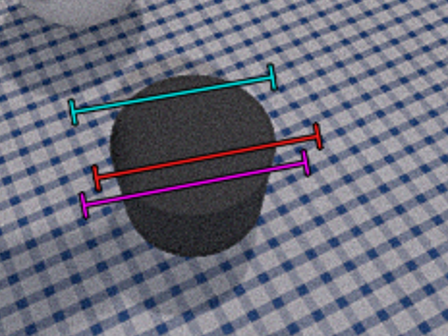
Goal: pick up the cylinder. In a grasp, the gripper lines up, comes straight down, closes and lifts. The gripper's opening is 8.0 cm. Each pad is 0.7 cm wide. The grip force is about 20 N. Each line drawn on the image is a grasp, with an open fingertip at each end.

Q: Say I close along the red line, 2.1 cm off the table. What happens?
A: It's held firmly, and lifts cleanly.
